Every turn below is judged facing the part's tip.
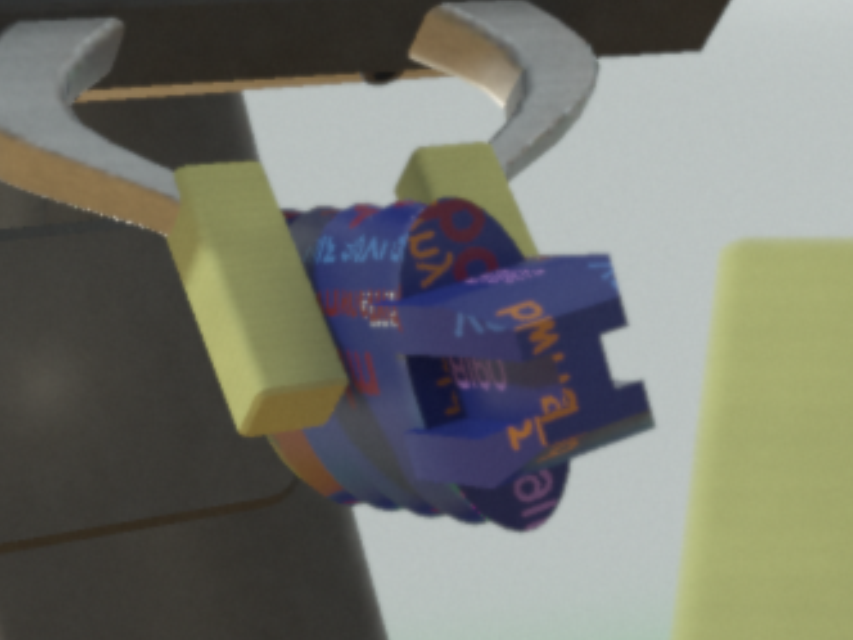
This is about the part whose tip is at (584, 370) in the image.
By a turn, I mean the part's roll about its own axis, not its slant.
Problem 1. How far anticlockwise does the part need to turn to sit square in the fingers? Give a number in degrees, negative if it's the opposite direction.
-10.0

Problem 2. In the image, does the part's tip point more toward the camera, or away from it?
Toward

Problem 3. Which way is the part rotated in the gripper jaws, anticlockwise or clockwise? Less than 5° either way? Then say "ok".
Anticlockwise
